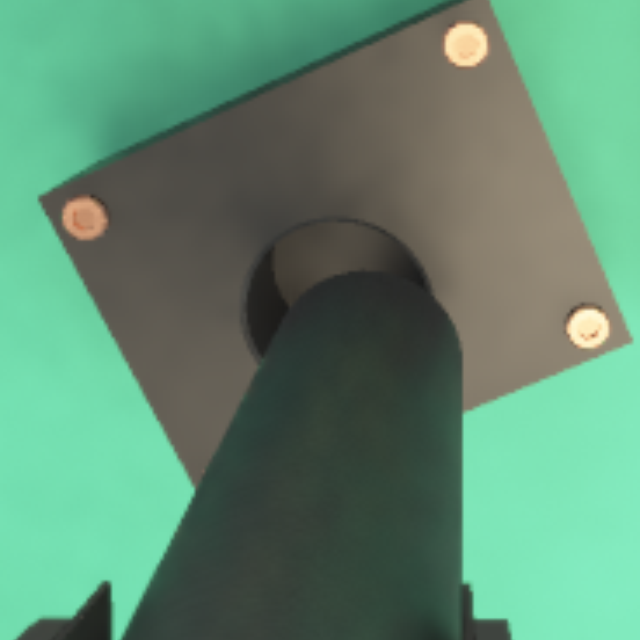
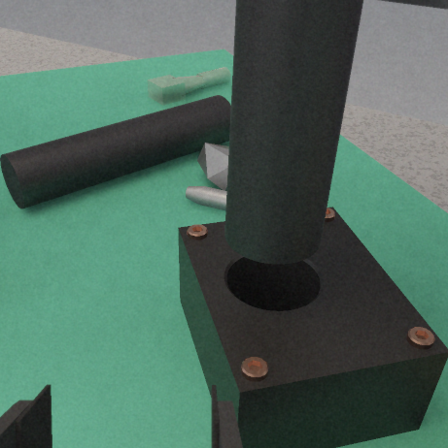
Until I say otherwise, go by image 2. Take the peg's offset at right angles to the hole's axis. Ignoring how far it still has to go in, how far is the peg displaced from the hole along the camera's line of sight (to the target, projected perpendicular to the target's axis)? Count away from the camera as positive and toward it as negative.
-5.7 mm
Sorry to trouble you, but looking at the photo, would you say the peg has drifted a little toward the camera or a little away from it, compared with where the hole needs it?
toward
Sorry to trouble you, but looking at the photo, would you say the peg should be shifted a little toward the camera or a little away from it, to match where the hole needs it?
away
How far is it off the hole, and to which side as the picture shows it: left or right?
1.5 mm to the left
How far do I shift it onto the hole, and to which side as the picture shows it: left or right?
1.5 mm to the right
